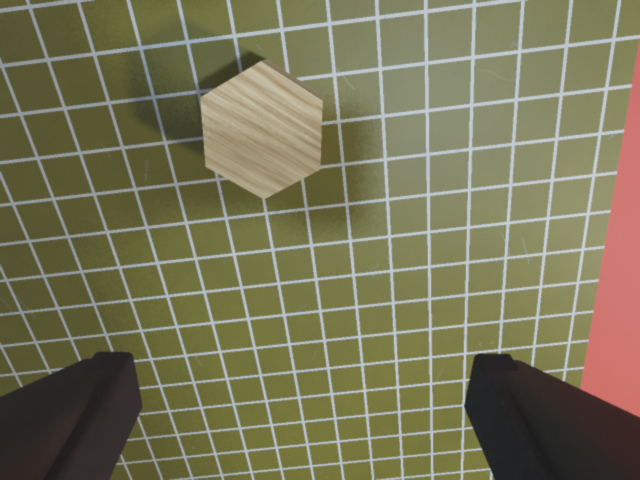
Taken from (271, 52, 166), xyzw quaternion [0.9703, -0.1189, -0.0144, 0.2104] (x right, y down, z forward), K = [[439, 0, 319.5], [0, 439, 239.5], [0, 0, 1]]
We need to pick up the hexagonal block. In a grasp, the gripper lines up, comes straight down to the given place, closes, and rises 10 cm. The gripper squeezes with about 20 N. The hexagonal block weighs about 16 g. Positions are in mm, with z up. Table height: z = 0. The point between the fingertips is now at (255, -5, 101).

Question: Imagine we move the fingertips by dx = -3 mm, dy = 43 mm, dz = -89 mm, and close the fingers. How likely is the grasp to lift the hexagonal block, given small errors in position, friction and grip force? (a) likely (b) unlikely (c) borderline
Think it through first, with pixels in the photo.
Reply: Open fingertips: (173, 98) and (360, 102)
Their height above the table: 12 mm
Way in: clear.
The fingers overlap it by 9 mm from their tips.
Width at the pads: 38 mm
Once gripped, the pads press on it head-on.
Weight: about 16 g
Center of mass: (265, 129), 10 mm horizontally from the middle of where it's gripped
The pads can hold that.
Answer: a

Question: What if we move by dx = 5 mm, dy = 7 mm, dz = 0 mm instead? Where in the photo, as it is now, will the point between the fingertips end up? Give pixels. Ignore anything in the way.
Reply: (323, 347)
